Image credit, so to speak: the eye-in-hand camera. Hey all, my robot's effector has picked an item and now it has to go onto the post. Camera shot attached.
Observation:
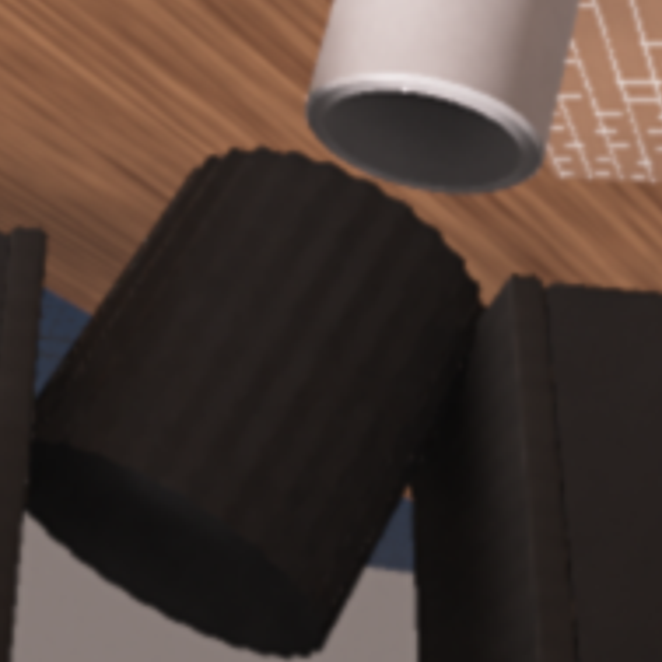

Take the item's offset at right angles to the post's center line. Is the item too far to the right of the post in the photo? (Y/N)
N
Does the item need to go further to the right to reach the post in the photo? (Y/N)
Y
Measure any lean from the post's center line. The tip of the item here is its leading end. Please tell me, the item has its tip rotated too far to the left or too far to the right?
Too far to the right.
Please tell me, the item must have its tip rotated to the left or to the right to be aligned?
To the left.
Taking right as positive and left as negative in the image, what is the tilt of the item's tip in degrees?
13.8°
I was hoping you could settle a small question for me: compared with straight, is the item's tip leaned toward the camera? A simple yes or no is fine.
No
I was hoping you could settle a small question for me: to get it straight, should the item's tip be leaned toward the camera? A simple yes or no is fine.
Yes
